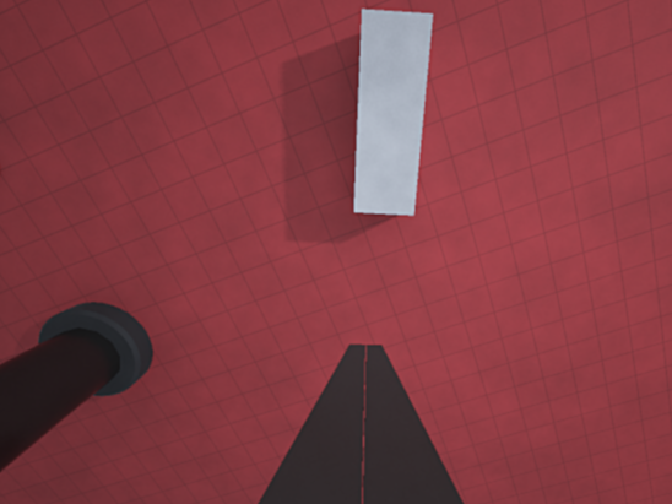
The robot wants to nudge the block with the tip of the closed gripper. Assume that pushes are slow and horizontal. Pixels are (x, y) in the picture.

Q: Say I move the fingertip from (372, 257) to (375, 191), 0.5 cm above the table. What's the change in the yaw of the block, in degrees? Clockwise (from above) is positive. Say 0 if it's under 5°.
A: 0
